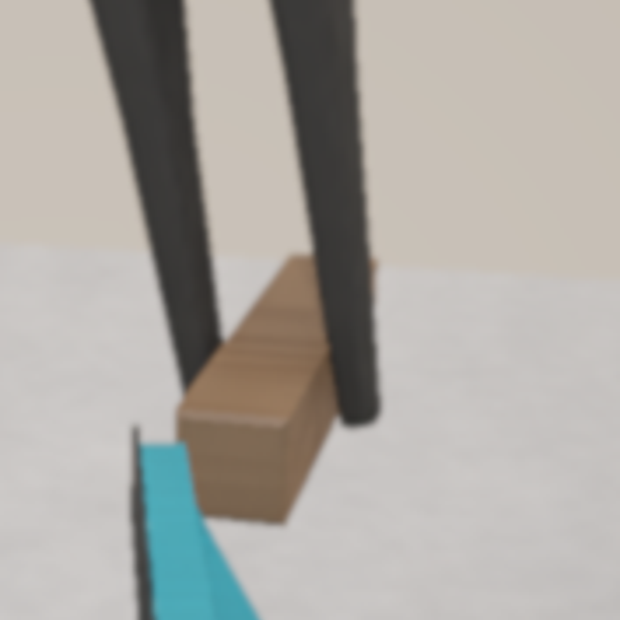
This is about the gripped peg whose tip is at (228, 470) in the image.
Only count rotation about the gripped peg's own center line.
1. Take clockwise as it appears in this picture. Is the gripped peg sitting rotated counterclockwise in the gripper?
no

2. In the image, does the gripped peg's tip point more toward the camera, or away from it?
toward

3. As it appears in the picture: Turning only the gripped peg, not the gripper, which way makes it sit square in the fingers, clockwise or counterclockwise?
counterclockwise

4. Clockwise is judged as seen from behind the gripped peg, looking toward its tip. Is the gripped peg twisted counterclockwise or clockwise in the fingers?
counterclockwise

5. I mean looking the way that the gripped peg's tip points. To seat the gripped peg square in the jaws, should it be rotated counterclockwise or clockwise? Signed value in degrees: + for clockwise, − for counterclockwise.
18
